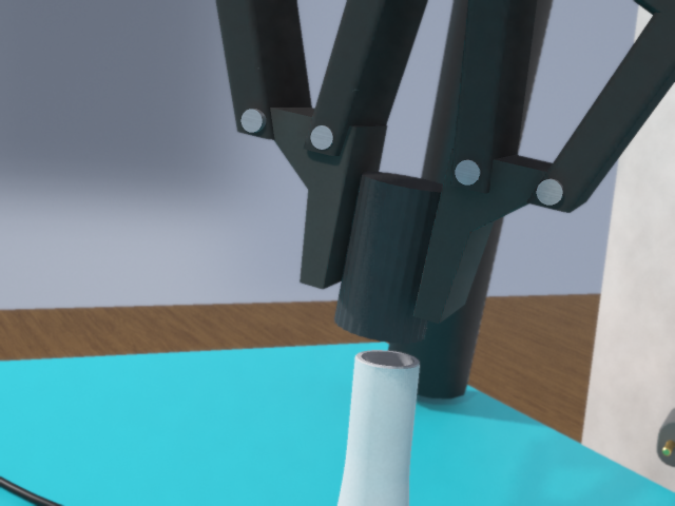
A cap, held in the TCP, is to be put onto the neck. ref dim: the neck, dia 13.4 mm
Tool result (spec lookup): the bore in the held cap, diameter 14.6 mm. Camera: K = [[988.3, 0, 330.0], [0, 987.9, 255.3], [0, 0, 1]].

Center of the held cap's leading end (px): [379, 327]
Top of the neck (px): [387, 358]
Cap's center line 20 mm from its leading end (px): [397, 233]
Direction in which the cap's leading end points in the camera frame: [-0.17, 0.96, 0.21]
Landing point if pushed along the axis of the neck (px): [376, 356]
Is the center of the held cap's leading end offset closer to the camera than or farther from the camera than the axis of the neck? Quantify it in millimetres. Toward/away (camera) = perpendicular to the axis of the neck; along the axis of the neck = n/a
1 mm farther
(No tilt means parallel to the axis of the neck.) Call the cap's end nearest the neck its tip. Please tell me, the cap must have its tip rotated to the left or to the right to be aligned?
To the right.
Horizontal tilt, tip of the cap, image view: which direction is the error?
Left
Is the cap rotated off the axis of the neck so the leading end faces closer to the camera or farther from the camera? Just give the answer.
Farther
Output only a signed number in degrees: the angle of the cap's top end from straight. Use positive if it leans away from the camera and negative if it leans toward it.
-3
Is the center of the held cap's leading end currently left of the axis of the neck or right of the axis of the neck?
Left
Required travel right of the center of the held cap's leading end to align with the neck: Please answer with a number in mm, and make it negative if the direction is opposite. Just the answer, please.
+2
